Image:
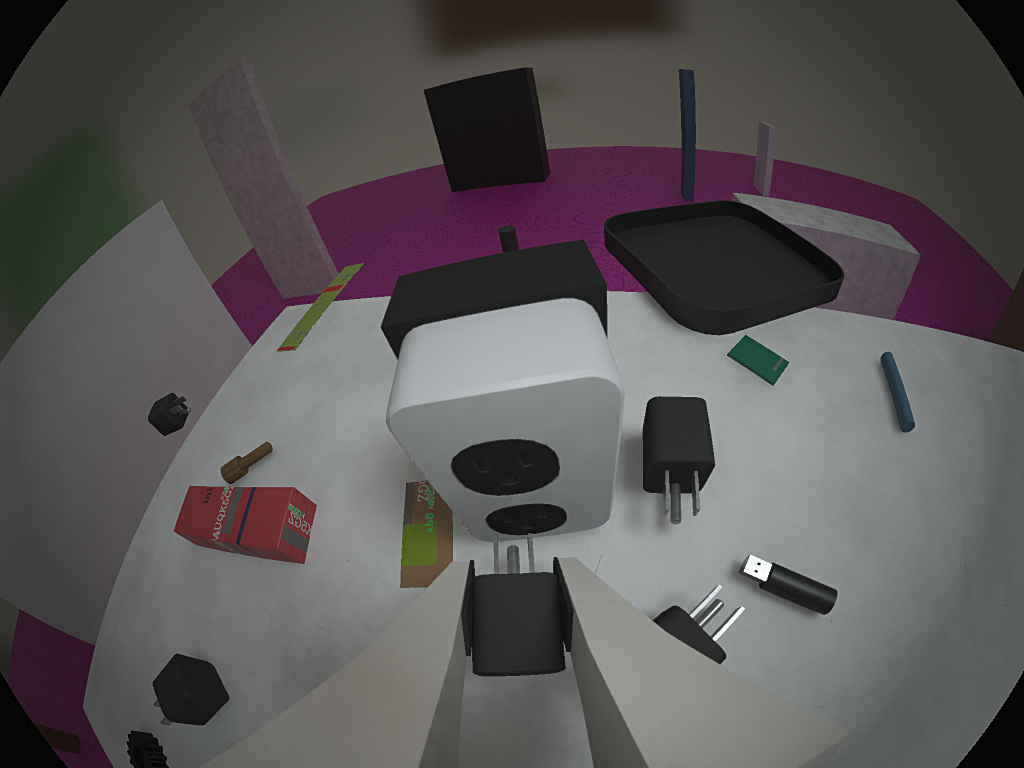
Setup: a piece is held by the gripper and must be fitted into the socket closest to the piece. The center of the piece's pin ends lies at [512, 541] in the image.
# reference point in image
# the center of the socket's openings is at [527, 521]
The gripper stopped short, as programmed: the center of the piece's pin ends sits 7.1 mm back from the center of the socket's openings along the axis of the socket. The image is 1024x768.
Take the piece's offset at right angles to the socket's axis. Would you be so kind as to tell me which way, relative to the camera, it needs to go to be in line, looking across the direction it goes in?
Toward the camera
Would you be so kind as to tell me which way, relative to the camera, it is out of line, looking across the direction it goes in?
Away from the camera
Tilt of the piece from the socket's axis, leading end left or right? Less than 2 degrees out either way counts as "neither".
neither
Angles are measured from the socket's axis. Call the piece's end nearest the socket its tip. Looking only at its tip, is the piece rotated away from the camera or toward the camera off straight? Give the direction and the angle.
Away from the camera, 5°
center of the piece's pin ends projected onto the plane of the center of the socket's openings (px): [511, 525]
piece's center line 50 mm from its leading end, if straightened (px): [521, 669]
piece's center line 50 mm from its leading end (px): [518, 669]
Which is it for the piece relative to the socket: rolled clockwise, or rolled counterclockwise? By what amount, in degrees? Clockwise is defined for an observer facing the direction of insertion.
clockwise, 10 degrees
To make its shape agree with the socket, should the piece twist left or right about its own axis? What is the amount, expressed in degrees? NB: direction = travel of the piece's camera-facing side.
left, 10 degrees
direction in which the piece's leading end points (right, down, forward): [-0.04, -0.67, 0.74]
